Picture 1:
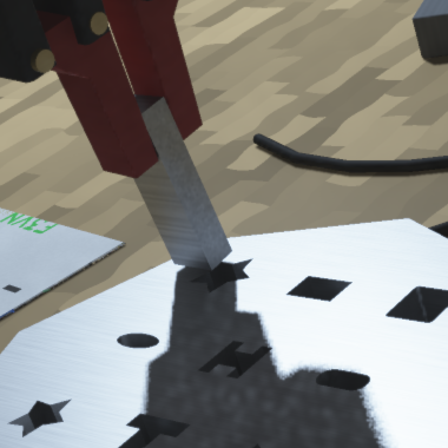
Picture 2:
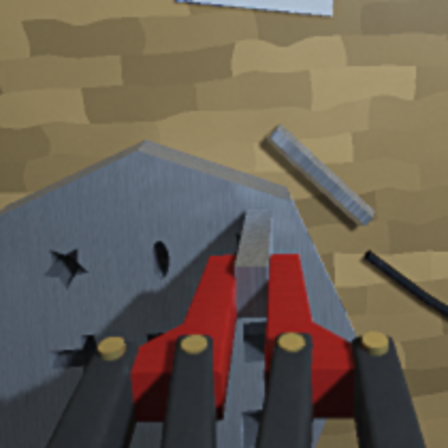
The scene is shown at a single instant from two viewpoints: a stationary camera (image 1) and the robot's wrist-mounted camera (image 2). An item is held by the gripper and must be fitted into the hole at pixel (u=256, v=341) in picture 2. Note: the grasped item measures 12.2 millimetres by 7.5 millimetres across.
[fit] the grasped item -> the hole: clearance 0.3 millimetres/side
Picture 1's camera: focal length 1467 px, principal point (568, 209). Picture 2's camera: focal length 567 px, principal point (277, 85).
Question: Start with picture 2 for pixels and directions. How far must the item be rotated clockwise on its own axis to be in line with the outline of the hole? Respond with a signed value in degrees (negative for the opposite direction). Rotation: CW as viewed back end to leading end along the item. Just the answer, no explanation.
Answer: -1

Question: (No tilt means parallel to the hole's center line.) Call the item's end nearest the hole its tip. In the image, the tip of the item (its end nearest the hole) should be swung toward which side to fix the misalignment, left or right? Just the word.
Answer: left

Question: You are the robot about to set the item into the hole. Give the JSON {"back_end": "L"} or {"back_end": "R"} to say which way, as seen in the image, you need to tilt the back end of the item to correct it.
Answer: {"back_end": "R"}

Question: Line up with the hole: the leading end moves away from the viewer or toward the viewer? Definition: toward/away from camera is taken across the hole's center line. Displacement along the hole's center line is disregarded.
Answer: Away

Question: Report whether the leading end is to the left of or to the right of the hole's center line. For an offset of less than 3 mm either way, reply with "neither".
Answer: Right
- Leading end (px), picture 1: (203, 257)
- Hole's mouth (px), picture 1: (319, 288)
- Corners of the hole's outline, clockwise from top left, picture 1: (285, 294), (308, 275), (353, 282), (330, 301)
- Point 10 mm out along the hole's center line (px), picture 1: (306, 249)
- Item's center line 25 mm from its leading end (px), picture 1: (162, 168)
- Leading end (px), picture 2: (260, 228)
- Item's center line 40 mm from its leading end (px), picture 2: (252, 289)
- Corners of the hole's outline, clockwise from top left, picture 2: (242, 323), (268, 320), (270, 360), (244, 362)
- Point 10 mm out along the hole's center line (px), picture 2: (258, 360)
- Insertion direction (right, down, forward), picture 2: [-0.09, -0.09, 0.99]
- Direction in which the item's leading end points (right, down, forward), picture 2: [0.01, -0.10, 1.00]
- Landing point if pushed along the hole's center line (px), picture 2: (260, 226)
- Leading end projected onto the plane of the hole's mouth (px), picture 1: (205, 264)
